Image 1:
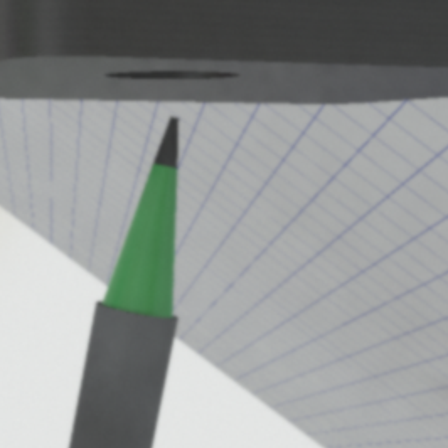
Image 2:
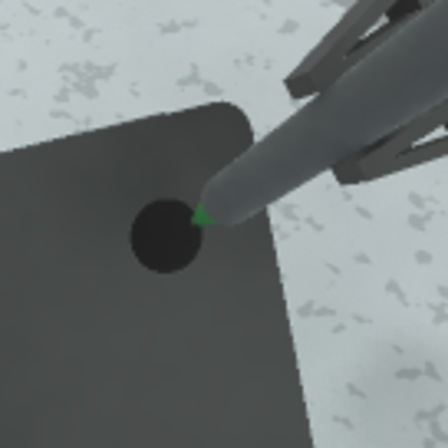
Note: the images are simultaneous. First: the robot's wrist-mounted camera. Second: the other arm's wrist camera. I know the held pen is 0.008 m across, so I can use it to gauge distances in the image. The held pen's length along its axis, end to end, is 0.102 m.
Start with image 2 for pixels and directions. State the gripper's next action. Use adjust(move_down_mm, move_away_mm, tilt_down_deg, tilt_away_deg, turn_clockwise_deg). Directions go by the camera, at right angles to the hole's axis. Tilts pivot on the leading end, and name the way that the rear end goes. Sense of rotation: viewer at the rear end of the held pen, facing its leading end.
adjust(1.7, -3.0, 10, 4, 0)
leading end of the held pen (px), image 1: (174, 117)
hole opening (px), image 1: (172, 75)
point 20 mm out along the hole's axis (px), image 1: (170, 287)
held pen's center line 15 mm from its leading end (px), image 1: (143, 277)
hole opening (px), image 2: (166, 236)
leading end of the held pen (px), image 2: (192, 223)
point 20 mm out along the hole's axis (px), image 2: (214, 232)
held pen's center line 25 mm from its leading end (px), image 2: (244, 188)
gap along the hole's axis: 3.9 mm
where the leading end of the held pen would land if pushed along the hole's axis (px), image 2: (183, 224)
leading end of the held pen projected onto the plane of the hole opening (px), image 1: (175, 73)

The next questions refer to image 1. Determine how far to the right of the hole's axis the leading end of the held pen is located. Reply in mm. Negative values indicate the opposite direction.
0.3
